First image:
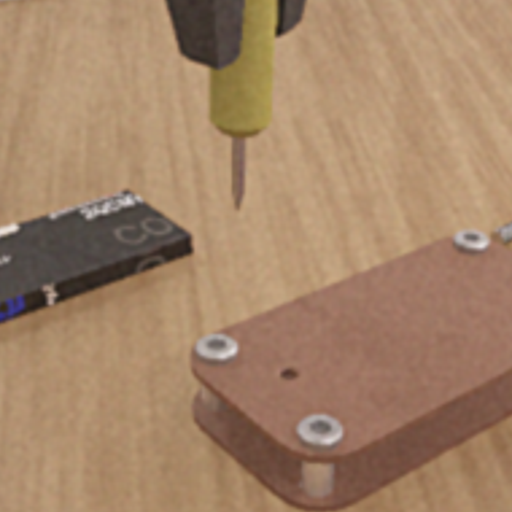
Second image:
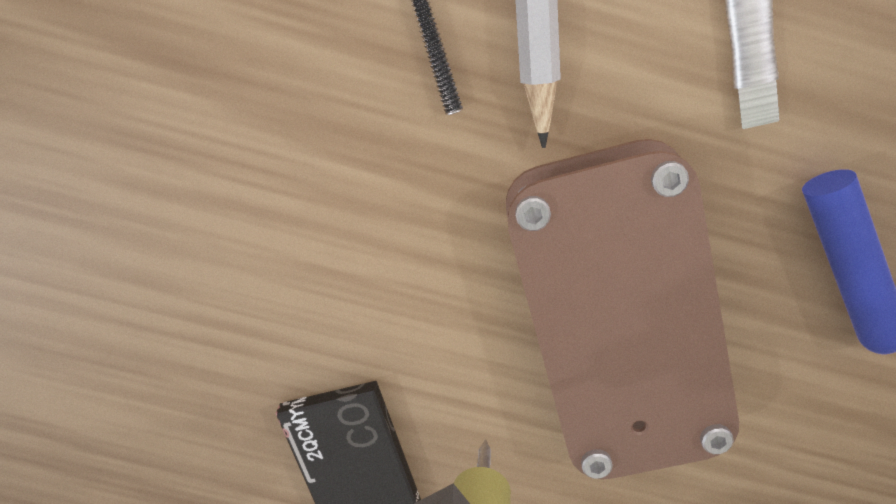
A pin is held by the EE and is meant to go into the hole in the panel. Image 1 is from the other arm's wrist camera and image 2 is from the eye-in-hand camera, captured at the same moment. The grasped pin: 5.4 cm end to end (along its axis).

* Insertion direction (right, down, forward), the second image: [0.03, -0.36, 0.93]
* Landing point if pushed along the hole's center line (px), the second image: (485, 408)
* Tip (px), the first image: (237, 211)
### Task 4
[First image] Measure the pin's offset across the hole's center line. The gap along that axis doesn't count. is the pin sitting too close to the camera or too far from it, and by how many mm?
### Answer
too far from the camera, 32.9 mm
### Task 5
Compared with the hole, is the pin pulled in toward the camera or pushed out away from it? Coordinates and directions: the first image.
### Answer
Pushed out
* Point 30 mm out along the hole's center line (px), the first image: (295, 204)
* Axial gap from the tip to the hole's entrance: 11.2 mm
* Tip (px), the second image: (485, 440)
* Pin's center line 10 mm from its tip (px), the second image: (483, 470)
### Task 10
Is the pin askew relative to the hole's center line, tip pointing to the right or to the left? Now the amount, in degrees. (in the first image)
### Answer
1.3° left
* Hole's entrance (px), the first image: (288, 372)
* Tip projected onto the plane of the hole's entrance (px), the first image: (238, 265)
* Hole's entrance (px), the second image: (639, 427)
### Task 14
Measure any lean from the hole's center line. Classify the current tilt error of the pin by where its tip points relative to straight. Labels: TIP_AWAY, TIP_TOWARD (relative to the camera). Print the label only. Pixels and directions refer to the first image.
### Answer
TIP_TOWARD
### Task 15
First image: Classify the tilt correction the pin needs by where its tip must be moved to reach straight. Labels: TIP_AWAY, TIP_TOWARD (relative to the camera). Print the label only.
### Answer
TIP_AWAY
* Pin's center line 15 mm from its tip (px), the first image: (239, 128)
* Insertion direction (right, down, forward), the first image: [-0.05, 0.75, 0.66]
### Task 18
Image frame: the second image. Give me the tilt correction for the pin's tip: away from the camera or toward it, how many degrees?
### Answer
Toward the camera, 3.4°
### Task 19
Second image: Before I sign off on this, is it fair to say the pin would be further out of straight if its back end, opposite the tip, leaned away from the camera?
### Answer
No
